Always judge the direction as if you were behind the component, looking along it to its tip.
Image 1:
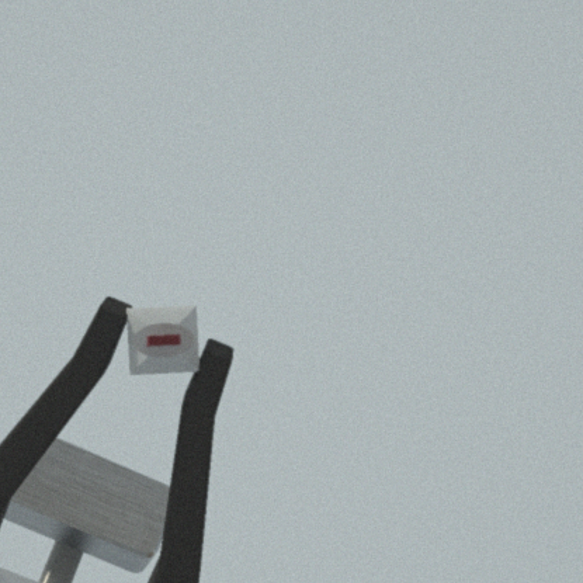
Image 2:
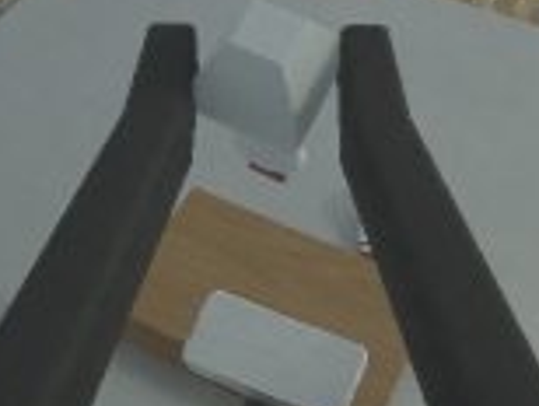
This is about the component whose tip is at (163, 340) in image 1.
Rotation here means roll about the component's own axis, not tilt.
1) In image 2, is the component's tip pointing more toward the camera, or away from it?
away
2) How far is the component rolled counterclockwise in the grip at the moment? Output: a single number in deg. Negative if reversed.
-25
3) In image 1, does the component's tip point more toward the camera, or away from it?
toward
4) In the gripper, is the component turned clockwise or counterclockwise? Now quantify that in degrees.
clockwise, 25°
